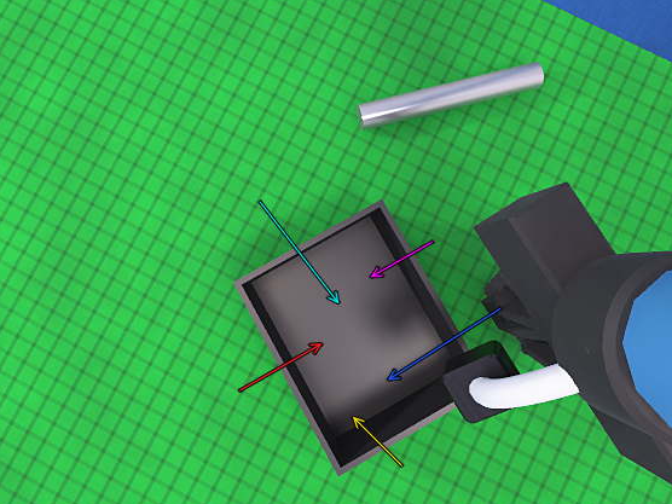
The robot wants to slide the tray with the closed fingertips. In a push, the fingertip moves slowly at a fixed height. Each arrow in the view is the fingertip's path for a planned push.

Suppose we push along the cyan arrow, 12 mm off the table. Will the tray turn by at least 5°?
No.
